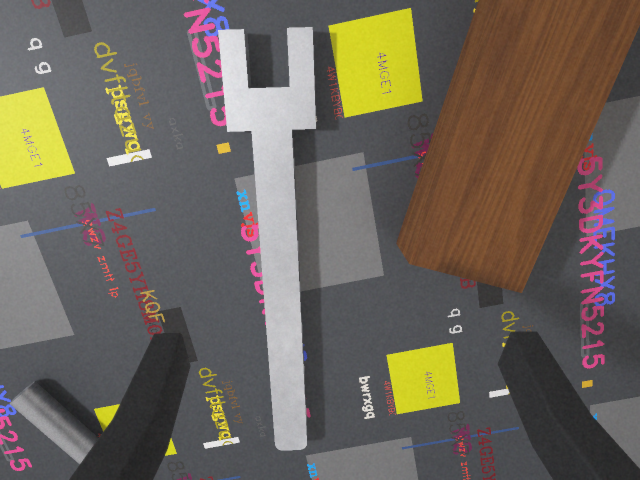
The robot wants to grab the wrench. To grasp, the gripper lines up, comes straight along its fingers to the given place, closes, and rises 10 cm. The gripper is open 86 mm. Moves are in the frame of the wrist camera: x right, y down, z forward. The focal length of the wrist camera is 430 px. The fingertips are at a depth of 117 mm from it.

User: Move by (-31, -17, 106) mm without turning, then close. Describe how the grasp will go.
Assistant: The fingers miss it, and close on air.

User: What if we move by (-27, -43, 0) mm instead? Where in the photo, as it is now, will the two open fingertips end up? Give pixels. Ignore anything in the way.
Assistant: (86, 192) and (404, 192)

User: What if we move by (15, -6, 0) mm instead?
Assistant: (244, 329) and (560, 328)

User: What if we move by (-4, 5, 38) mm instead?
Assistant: (208, 336) and (447, 335)

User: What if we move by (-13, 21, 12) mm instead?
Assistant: (155, 410) and (444, 407)
